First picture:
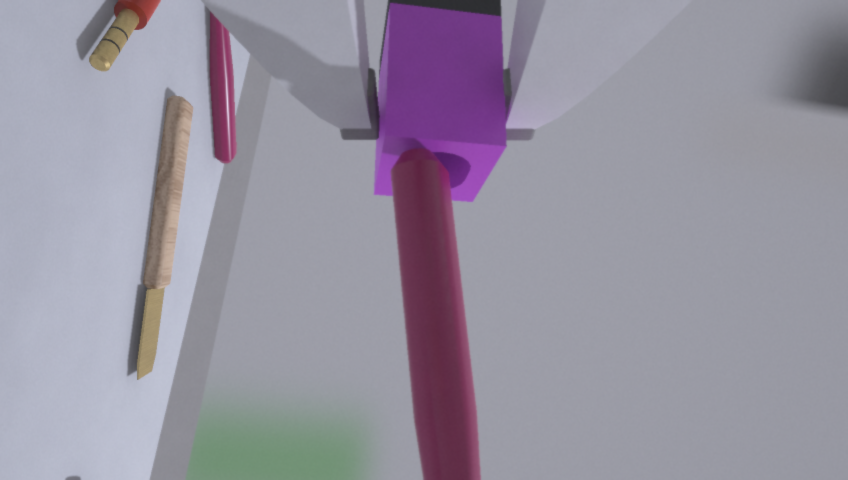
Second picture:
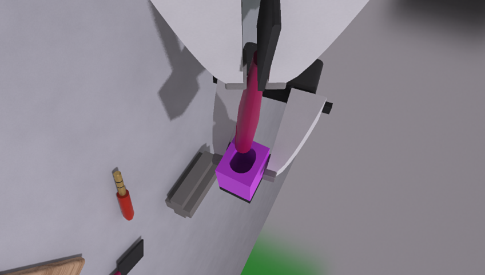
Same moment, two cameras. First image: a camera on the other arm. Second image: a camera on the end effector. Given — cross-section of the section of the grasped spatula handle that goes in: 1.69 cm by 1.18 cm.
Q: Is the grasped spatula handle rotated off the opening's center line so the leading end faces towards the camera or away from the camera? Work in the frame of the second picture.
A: Away
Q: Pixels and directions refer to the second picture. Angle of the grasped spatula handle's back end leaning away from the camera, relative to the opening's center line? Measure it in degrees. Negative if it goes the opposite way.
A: -8.1
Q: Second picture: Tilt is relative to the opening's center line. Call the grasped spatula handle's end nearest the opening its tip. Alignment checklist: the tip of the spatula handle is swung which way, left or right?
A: left
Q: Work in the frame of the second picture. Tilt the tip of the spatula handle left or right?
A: Right
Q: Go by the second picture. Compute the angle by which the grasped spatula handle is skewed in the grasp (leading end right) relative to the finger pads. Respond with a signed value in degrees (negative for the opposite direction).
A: -4.2
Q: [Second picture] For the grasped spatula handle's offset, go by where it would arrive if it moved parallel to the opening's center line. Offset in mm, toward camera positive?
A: -12 mm
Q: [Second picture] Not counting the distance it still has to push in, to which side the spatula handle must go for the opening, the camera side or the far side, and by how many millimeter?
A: To the camera side, 12 mm.
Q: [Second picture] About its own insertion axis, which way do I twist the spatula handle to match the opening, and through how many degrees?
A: Clockwise, through 27.0 degrees.
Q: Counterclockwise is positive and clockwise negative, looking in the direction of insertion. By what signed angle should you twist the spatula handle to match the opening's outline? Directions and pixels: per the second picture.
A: -27.0°
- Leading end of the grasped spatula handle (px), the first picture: [418, 156]
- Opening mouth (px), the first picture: [434, 172]
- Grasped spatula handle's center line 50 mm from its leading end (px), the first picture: [442, 378]
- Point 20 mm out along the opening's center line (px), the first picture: [433, 248]
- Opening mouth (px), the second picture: [242, 159]
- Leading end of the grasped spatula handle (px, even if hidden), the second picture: [242, 143]
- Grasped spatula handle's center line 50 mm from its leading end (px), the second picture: [247, 118]
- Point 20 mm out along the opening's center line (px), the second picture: [242, 147]
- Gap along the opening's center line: 1 mm
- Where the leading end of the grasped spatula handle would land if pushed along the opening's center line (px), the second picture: [242, 144]
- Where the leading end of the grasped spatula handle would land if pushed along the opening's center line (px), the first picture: [418, 151]
